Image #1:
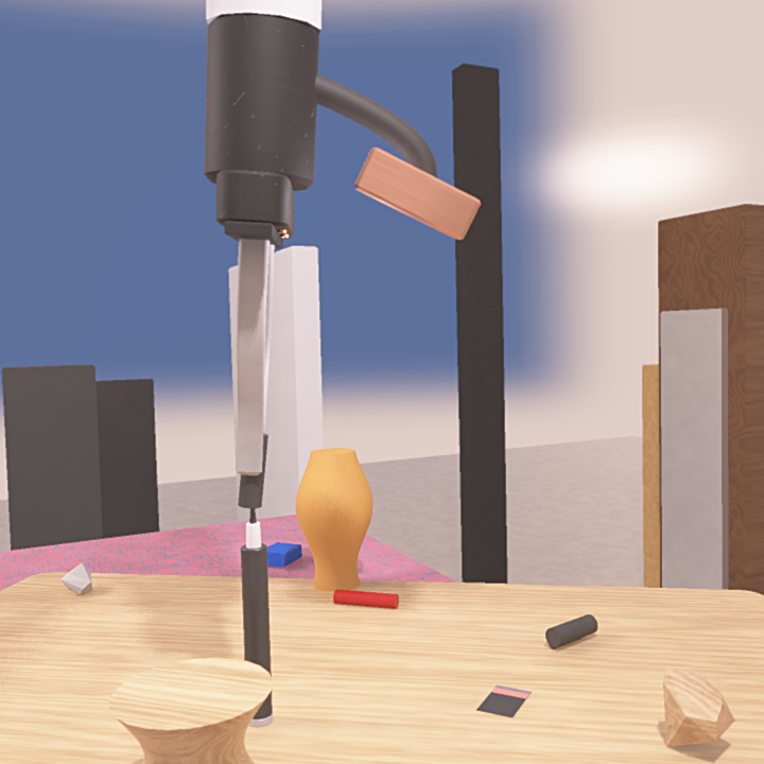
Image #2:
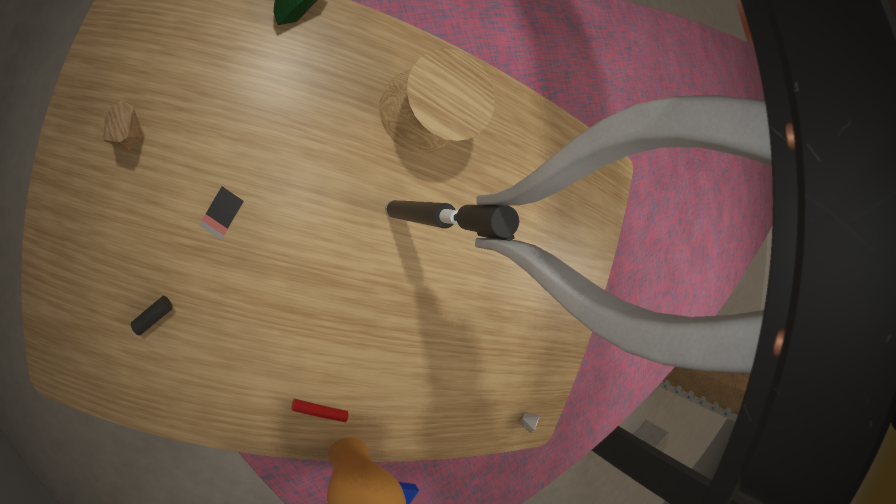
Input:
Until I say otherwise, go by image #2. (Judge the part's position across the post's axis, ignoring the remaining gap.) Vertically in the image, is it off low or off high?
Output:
High
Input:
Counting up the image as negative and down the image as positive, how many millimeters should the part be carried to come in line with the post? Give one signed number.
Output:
+0.9 mm
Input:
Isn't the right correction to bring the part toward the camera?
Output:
Yes
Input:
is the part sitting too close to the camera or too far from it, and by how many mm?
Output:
too far from the camera, 1.3 mm
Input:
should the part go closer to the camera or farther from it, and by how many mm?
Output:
closer to the camera, 1.3 mm
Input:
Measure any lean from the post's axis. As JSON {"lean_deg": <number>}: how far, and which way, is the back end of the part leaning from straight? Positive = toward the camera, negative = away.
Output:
{"lean_deg": 7}
